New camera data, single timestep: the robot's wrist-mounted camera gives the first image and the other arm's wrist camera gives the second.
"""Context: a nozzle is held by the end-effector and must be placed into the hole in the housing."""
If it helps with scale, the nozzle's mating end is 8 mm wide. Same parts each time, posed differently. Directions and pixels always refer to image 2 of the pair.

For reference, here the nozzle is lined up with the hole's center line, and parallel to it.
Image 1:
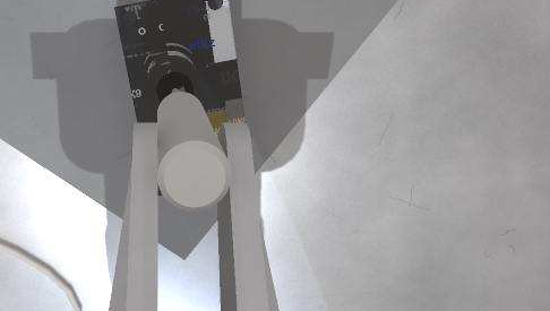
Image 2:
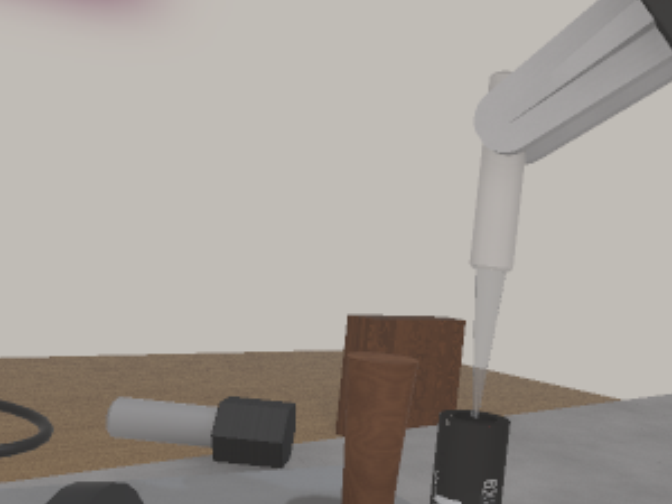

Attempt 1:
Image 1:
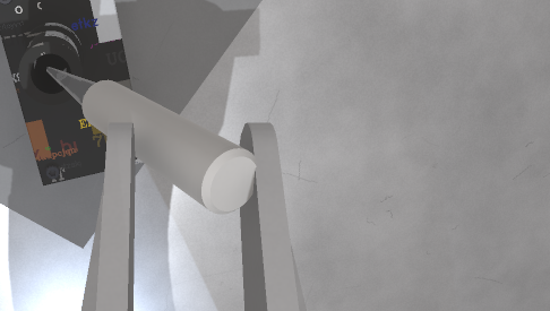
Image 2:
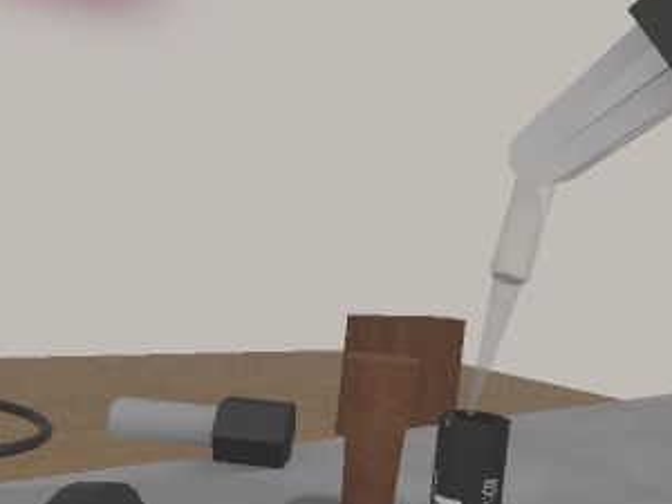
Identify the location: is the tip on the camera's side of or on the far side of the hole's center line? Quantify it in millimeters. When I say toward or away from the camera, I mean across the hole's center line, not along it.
Camera's side, 0.1 mm
